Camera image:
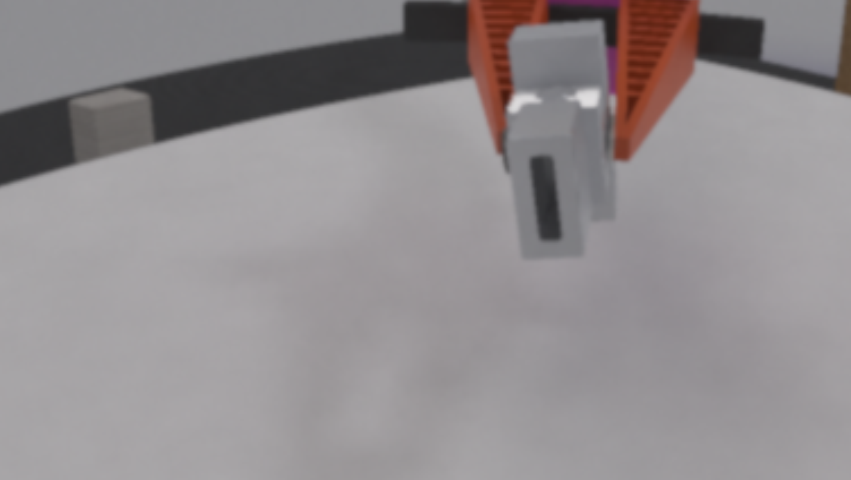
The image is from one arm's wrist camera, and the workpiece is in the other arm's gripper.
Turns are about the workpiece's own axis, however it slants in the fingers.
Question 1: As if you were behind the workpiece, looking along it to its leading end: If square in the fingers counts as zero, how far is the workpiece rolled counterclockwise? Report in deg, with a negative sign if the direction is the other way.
-8

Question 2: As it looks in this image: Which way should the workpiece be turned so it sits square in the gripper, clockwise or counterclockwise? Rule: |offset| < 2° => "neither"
Clockwise

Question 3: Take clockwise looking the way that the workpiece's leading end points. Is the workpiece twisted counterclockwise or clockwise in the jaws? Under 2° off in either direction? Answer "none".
Clockwise

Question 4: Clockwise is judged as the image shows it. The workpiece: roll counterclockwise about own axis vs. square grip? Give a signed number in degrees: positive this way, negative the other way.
8
